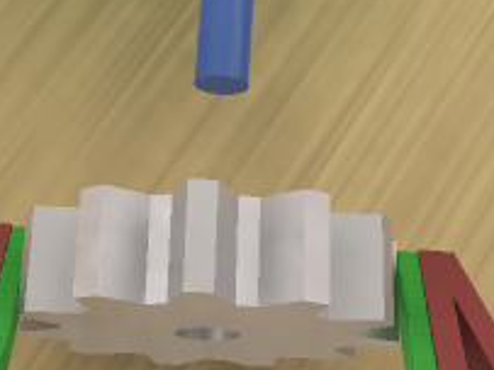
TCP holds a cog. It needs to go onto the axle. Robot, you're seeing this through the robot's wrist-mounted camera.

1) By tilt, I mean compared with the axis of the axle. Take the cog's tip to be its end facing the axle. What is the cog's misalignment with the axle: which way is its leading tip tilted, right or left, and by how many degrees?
Left, 2 degrees

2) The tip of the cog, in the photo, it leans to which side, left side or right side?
left
